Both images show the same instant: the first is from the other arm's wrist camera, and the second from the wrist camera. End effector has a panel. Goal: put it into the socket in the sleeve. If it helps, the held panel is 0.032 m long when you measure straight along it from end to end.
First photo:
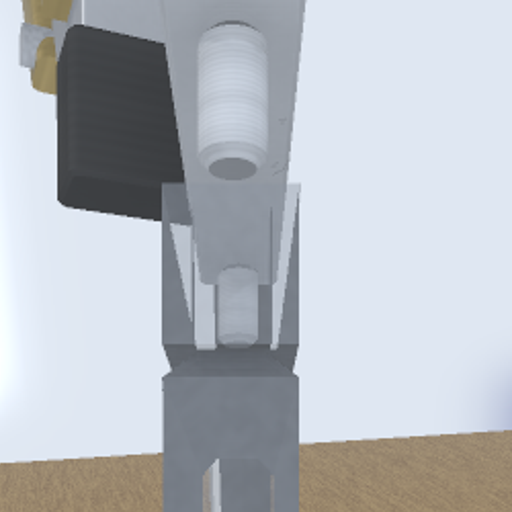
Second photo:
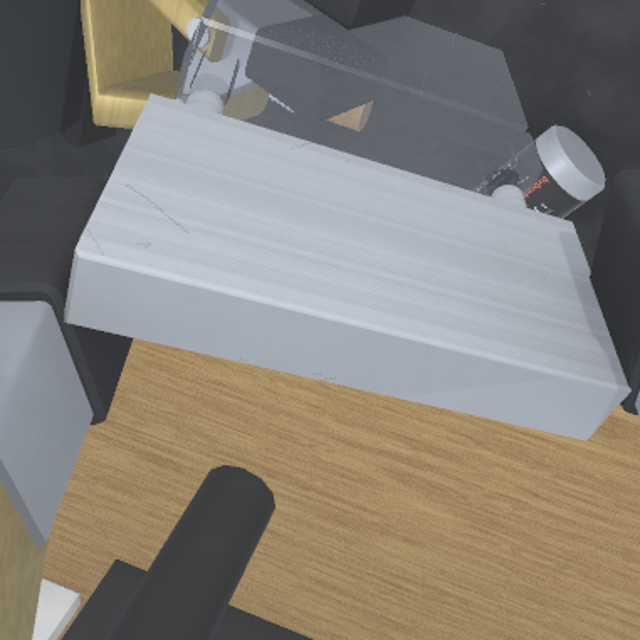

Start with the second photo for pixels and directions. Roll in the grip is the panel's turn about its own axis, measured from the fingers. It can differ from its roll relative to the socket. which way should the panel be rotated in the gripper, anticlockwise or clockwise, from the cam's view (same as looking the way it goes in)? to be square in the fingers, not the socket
anticlockwise
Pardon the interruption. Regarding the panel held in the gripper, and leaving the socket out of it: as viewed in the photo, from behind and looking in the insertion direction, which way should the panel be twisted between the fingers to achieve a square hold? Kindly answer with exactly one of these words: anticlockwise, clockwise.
anticlockwise
